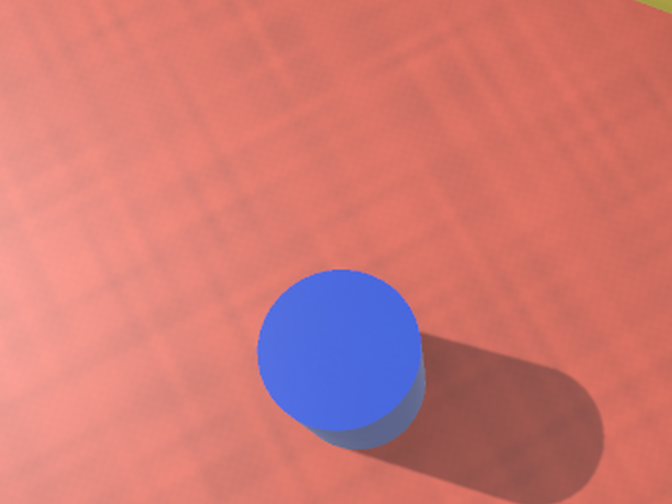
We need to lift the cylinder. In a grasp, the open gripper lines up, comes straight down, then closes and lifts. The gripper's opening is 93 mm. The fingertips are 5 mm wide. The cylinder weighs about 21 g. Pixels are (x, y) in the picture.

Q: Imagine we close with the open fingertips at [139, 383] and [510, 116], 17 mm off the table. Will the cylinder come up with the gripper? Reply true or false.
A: false
